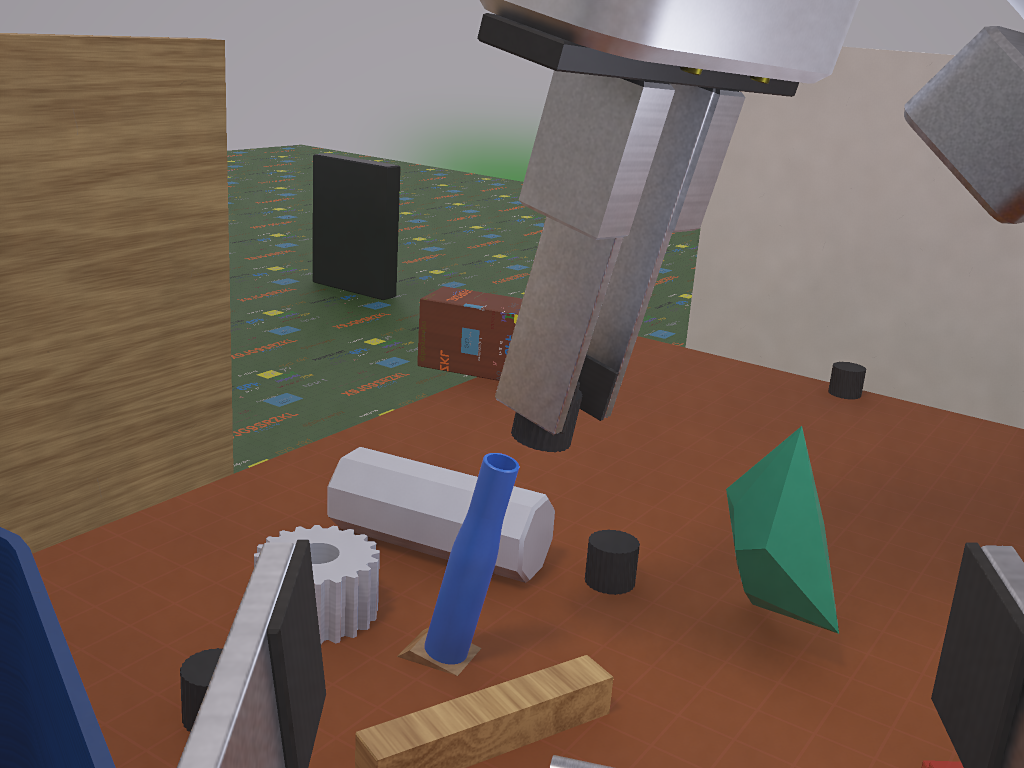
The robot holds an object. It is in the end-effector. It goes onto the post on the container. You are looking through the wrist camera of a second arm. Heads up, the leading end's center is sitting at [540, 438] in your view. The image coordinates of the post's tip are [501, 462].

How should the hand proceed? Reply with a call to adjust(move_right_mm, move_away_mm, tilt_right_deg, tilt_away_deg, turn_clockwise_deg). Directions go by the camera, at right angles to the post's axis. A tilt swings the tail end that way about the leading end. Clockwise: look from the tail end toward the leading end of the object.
adjust(-8.6, -14.2, 4, -3, 0)
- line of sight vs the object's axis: 67.1 degrees
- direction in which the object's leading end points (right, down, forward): [-0.20, 0.92, 0.35]
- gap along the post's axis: 3.6 mm
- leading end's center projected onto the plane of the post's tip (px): [537, 449]
